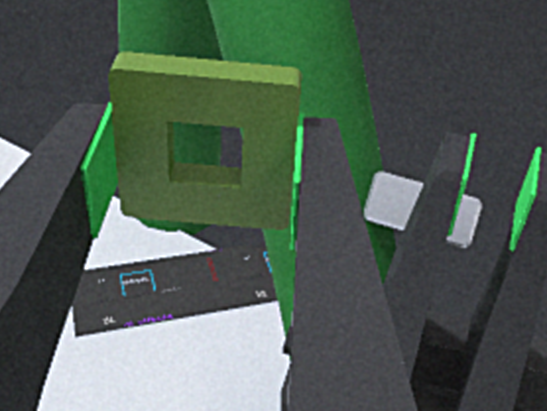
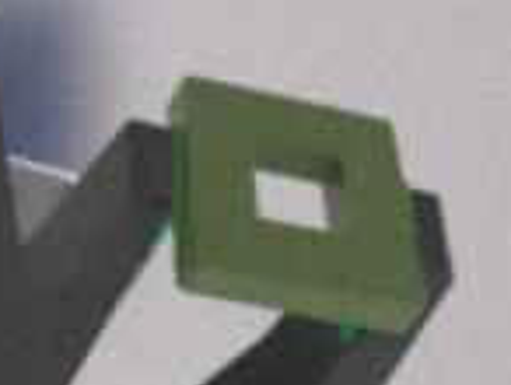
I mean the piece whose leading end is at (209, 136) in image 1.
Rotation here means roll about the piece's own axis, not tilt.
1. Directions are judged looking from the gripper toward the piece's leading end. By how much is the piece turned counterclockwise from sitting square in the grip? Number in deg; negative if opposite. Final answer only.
-2
